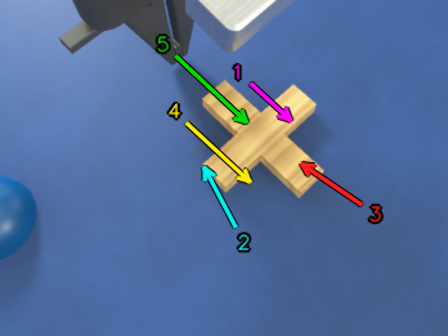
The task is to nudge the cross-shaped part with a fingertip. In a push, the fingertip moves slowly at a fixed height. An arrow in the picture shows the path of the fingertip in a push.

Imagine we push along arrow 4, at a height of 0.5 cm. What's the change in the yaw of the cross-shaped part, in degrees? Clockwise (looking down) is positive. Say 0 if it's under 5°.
-35
